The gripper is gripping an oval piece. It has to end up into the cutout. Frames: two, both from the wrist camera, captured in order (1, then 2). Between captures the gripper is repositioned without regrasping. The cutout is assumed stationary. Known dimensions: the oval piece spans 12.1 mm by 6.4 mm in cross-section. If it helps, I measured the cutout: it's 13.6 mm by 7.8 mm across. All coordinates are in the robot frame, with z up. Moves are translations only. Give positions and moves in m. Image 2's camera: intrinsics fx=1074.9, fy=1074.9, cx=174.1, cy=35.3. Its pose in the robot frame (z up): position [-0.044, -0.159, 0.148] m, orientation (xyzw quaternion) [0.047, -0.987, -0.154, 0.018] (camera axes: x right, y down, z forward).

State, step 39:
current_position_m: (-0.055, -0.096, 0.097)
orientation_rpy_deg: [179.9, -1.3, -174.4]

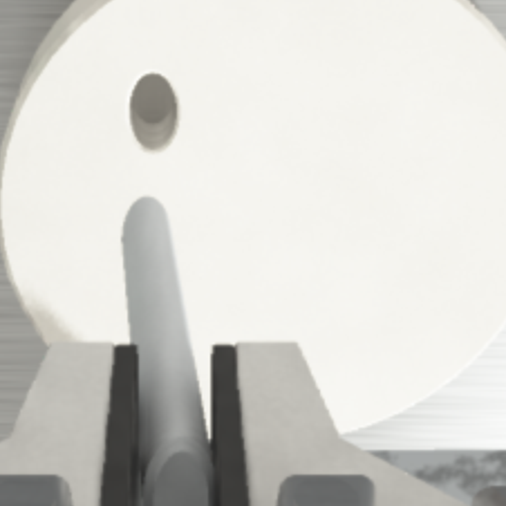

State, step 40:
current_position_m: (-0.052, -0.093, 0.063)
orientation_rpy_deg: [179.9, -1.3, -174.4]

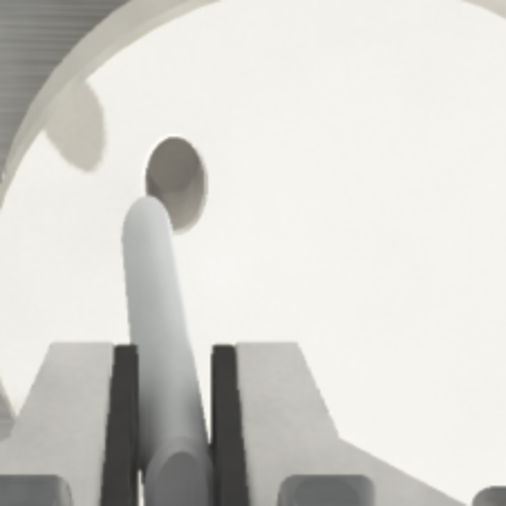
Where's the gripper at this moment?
(-0.052, -0.093, 0.063)
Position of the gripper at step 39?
(-0.055, -0.096, 0.097)
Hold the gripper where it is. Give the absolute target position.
(-0.052, -0.093, 0.063)
